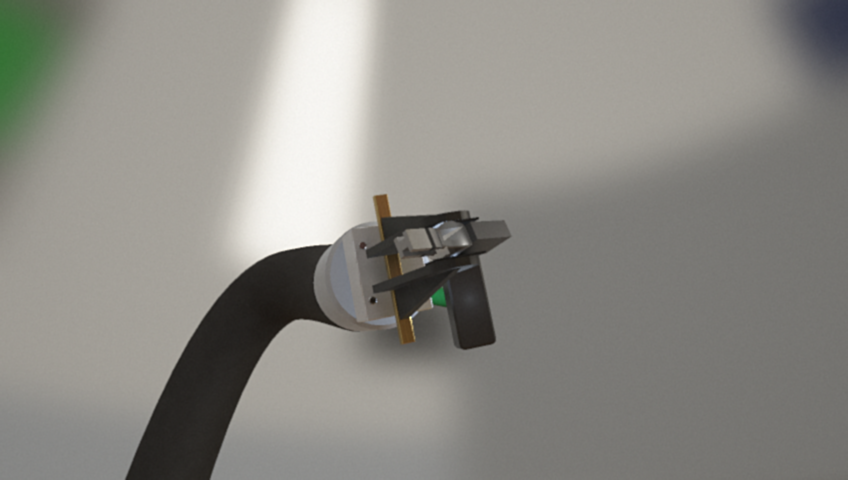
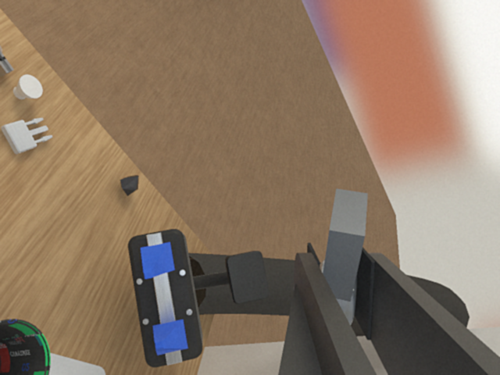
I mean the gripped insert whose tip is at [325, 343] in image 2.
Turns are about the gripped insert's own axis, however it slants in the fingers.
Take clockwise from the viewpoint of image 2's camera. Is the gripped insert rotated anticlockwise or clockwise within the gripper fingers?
Clockwise
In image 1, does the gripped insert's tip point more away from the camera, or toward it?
Toward
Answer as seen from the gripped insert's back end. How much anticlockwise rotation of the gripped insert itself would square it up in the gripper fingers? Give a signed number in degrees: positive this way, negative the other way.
15.4
